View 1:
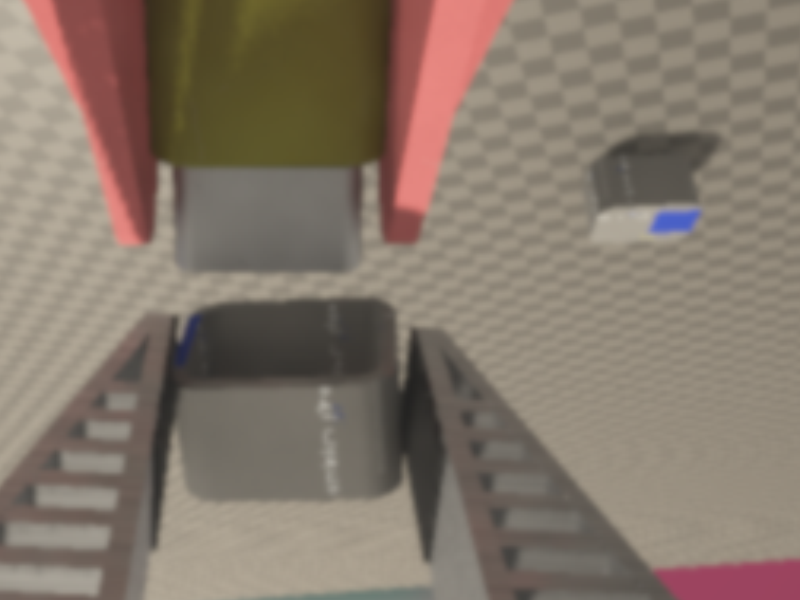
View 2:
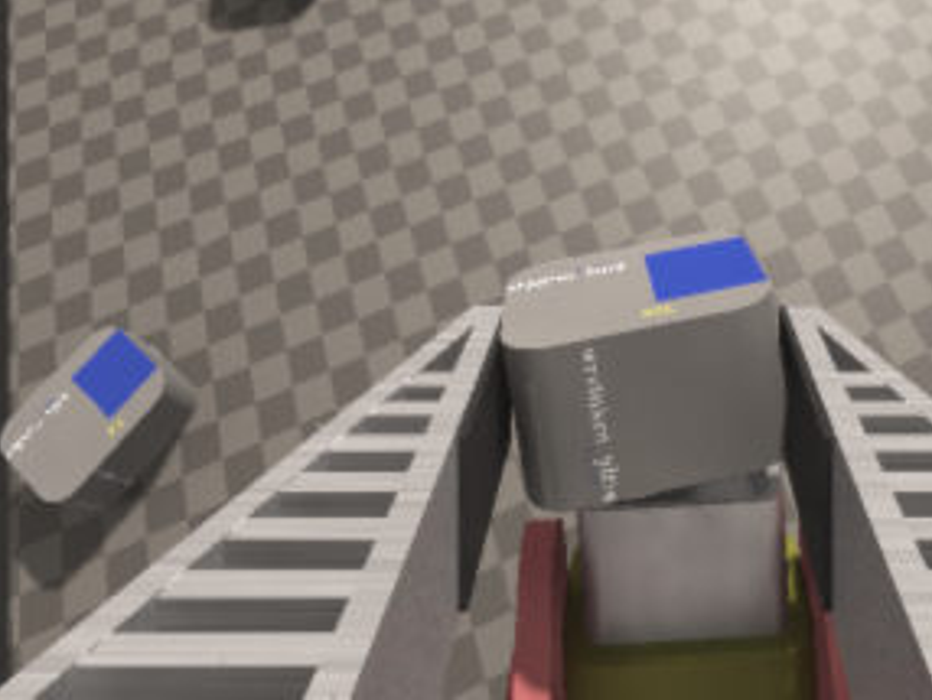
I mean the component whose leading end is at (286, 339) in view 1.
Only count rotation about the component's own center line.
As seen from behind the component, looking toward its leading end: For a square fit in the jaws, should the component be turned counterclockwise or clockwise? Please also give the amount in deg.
Clockwise, 5.8°
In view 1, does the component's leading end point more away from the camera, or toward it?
Toward
